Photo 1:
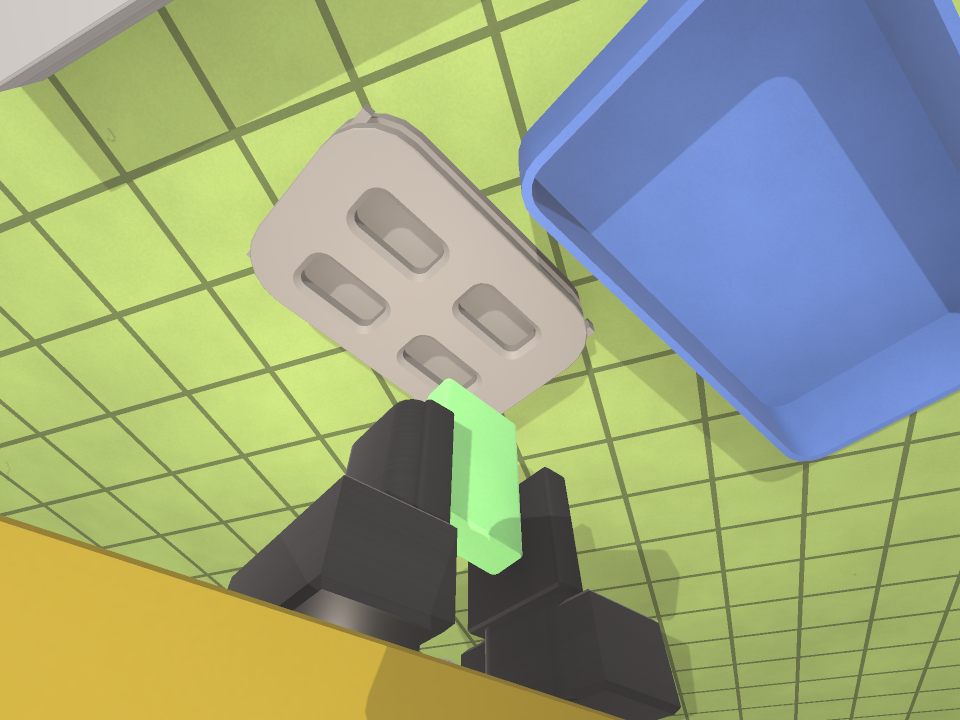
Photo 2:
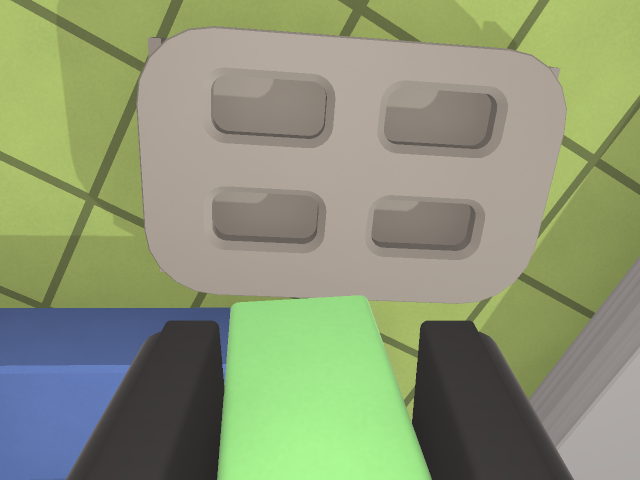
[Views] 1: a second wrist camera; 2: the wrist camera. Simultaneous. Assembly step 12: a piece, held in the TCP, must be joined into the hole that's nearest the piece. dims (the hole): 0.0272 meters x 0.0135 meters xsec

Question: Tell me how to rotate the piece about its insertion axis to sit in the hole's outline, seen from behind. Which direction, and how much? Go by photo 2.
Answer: Clockwise, 4 degrees
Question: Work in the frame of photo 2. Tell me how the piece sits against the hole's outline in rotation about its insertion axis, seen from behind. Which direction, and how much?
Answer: Counterclockwise, 4 degrees
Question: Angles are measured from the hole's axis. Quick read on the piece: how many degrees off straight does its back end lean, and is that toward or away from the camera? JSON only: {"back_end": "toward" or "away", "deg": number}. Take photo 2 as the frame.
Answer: {"back_end": "away", "deg": 4}
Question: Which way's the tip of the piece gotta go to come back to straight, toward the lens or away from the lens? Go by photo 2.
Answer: Away
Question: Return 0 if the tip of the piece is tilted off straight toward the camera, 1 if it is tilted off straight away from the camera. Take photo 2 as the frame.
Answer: 0
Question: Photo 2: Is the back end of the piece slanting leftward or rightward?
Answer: It slants rightward.
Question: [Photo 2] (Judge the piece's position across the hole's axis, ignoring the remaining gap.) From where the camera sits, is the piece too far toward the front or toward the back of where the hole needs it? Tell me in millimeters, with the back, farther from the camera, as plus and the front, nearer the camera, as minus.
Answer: -0.9 mm
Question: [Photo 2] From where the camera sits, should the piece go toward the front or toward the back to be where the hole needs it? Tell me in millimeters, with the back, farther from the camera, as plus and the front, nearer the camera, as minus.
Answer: +0.9 mm
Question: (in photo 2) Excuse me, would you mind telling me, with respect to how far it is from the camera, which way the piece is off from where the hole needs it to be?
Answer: Too near the camera
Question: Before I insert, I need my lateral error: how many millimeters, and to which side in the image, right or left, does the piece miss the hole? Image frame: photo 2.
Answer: 8.2 mm, right
